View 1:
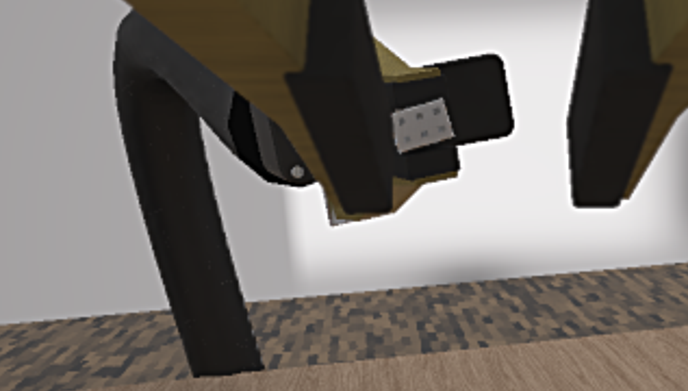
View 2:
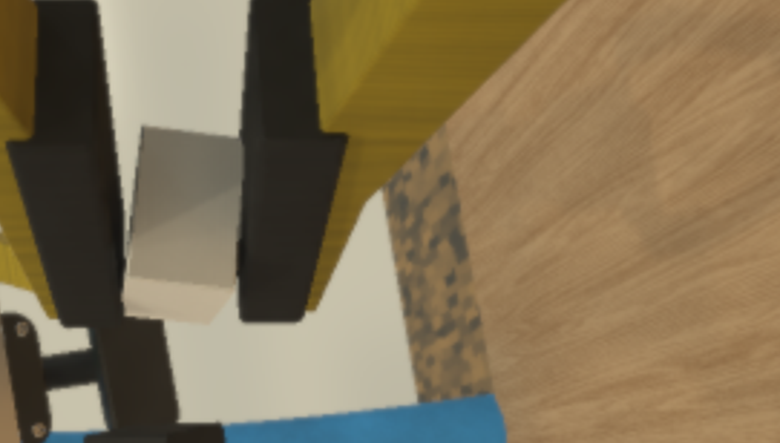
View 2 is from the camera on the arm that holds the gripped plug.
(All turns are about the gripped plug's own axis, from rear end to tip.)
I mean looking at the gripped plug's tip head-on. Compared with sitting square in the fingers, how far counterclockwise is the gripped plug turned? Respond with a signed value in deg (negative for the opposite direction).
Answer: 7

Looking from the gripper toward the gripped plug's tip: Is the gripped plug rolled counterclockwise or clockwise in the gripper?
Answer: Clockwise

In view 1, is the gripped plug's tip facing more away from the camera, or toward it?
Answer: Toward

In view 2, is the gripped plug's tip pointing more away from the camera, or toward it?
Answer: Away

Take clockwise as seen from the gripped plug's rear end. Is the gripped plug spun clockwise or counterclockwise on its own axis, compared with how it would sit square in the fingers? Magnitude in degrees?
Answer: Clockwise, 7 degrees

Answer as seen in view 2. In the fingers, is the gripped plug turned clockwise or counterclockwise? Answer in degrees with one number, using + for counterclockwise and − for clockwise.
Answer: -7
